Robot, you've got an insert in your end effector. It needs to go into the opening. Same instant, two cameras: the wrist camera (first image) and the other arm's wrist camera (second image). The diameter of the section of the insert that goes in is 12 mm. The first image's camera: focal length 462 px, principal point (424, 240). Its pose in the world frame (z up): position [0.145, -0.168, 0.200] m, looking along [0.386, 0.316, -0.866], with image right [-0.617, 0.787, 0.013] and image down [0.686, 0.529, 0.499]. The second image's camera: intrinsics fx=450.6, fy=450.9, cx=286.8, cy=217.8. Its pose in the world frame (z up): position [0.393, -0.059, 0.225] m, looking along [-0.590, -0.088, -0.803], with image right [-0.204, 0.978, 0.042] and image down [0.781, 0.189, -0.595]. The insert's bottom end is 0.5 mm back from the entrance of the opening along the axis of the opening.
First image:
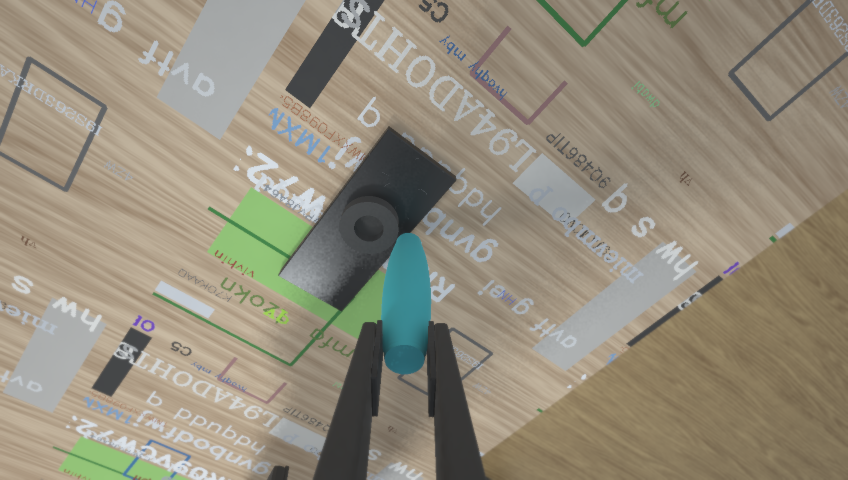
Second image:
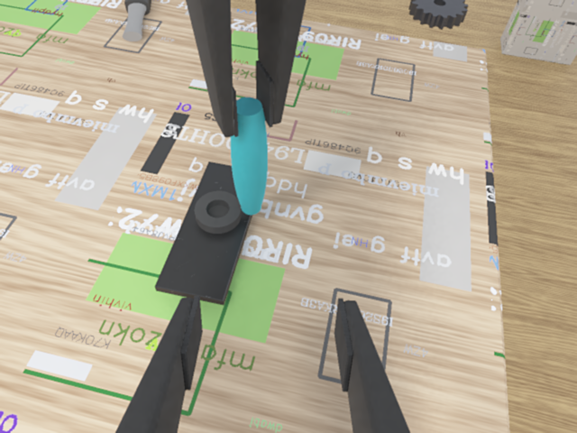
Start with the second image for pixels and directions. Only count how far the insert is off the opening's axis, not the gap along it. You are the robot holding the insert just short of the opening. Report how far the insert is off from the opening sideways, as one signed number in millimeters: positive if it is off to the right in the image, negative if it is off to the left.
+19.8 mm
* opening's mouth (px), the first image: (368, 228)
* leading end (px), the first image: (408, 243)
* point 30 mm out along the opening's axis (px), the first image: (362, 264)
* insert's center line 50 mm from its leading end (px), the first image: (406, 310)
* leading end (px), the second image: (251, 207)
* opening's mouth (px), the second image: (217, 208)
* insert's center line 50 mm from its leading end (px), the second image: (249, 146)
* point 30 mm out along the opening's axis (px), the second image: (213, 174)
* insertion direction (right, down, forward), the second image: [-0.04, 0.59, 0.80]
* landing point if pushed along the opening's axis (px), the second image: (251, 207)
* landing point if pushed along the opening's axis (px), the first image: (408, 242)
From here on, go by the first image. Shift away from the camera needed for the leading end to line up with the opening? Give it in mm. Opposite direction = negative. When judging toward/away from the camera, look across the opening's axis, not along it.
-5.2
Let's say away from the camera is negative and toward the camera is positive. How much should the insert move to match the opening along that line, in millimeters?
+5.2 mm
